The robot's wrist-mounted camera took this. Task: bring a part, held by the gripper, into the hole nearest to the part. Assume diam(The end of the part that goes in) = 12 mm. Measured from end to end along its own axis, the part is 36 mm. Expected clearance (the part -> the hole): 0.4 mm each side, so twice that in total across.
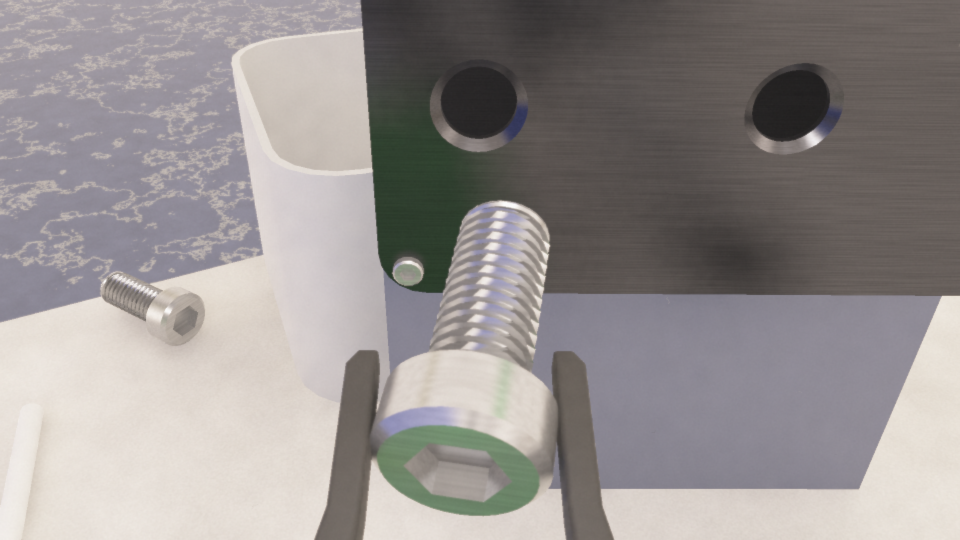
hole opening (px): (479, 107)
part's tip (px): (505, 233)
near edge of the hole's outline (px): (477, 69)
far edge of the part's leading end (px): (507, 265)
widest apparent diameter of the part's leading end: 89 px
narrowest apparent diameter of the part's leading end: 65 px
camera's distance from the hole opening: 13.5 cm
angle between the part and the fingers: 9 deg
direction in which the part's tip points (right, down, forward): [0.15, -0.69, 0.70]
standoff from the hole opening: 36.3 mm
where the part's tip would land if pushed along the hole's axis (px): (497, 117)
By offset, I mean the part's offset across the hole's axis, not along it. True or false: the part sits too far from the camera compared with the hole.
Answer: True
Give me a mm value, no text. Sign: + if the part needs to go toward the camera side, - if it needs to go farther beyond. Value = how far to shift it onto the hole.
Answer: 2.1
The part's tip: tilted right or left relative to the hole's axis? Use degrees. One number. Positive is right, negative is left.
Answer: +10
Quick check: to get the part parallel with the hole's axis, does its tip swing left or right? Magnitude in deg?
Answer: left, 10 deg
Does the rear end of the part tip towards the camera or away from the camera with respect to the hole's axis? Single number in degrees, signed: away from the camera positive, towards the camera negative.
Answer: +9
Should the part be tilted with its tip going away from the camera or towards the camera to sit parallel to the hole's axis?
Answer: away
